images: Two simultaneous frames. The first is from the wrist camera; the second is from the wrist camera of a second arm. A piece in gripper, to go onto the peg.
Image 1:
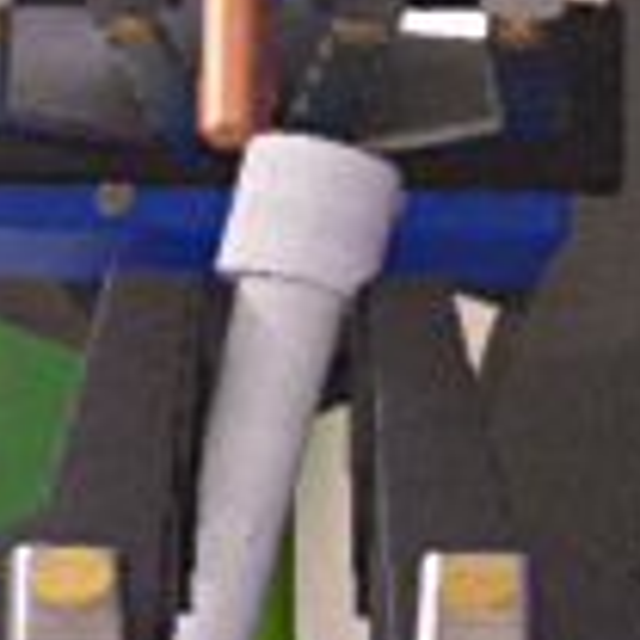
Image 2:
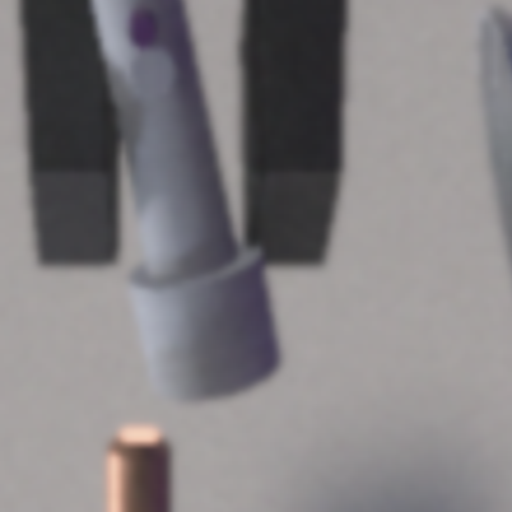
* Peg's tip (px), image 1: (235, 145)
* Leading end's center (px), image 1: (326, 158)
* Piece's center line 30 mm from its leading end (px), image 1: (228, 551)
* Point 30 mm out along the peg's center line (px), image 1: (226, 530)
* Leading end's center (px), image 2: (217, 375)
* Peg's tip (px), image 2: (139, 435)
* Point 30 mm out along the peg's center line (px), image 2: (139, 63)
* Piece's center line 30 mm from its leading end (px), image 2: (143, 20)
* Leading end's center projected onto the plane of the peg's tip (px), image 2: (217, 402)
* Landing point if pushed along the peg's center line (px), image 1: (327, 124)
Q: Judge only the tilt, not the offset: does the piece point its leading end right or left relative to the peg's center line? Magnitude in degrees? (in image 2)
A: Right, 13 degrees
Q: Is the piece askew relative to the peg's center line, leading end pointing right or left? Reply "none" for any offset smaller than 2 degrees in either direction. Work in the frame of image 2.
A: Right
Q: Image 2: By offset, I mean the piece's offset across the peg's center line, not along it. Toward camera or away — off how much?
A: 7.5 mm away from the camera.
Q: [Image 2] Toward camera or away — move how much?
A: 7.5 mm toward the camera.
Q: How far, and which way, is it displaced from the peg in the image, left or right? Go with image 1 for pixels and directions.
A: 6.9 mm right
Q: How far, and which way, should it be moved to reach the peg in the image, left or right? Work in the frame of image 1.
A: 6.9 mm left
